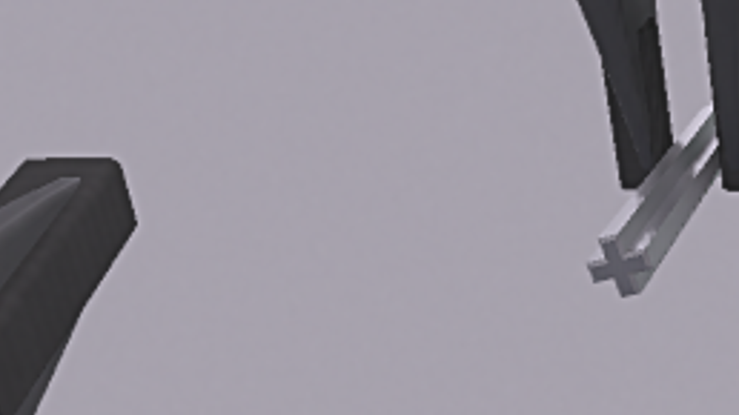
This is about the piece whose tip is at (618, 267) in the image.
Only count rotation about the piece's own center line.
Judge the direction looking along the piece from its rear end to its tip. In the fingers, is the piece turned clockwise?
Yes

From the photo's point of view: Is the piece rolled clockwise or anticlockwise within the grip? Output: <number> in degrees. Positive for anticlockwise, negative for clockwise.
15

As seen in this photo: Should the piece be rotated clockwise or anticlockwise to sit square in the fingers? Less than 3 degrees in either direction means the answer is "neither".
Clockwise

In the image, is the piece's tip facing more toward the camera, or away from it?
Toward

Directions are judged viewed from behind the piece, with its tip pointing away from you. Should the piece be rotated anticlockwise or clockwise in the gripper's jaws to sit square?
Anticlockwise
